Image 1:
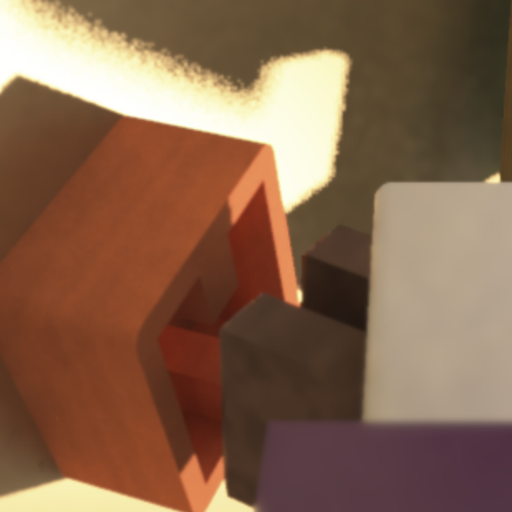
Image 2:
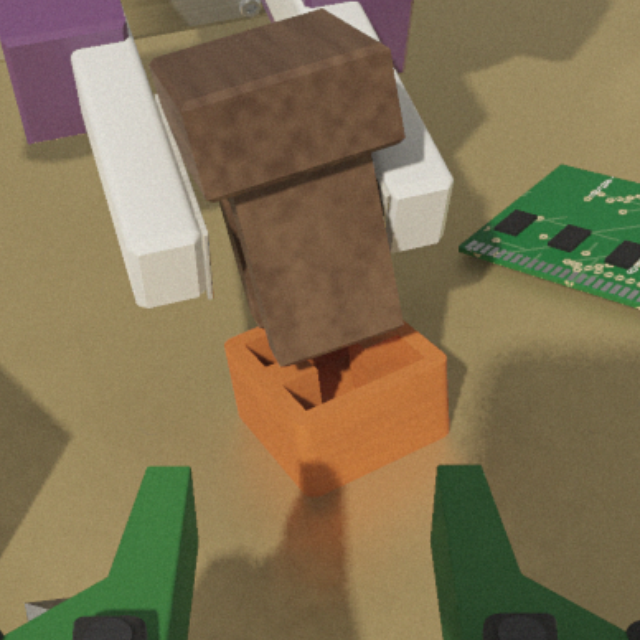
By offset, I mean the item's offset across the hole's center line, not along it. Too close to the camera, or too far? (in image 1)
Too close.
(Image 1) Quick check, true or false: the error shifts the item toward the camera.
True
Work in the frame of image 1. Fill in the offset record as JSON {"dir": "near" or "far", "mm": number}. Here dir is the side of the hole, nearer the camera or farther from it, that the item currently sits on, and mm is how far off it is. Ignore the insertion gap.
{"dir": "near", "mm": 0.7}
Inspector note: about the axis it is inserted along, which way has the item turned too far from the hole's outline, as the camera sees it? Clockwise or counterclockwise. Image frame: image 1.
clockwise
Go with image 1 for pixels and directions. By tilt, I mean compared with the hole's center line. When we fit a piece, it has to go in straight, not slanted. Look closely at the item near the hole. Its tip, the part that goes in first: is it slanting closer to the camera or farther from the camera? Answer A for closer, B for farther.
B
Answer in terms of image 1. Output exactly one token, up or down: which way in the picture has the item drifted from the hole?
down
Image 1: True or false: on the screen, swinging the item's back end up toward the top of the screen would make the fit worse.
False
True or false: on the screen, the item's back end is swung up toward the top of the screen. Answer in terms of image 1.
False
